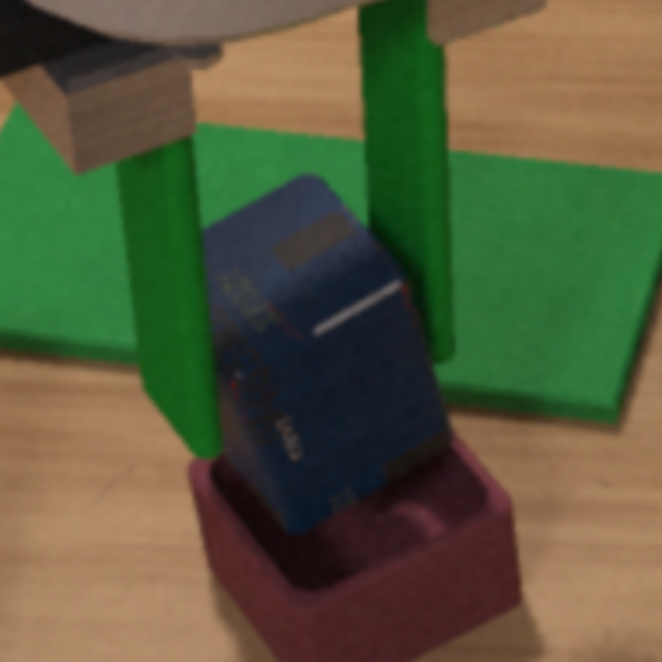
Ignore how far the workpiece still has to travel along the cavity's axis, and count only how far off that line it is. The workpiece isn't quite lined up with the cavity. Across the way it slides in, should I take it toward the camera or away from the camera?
toward
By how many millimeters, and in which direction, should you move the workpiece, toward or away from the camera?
4 mm toward the camera
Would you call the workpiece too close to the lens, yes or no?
No
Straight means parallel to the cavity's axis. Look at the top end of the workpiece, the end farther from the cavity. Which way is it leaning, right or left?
Left
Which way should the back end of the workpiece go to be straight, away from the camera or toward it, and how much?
Away from the camera, 3 degrees.
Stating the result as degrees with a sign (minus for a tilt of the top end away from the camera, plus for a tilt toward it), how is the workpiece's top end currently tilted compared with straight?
+3°
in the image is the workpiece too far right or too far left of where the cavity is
too far left
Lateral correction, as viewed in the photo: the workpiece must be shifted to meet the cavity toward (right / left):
Right
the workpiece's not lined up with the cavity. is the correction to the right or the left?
to the right
